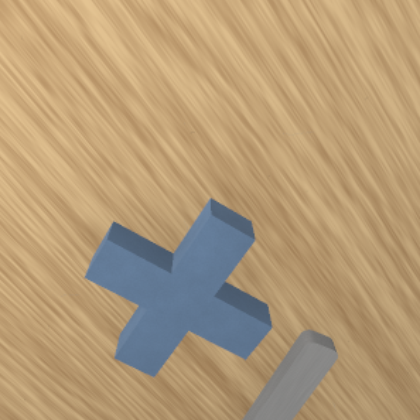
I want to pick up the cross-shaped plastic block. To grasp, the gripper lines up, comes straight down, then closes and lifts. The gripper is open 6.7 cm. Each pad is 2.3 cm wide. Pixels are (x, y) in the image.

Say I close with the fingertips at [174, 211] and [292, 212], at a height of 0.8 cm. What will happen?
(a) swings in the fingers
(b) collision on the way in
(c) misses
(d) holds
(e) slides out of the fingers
e
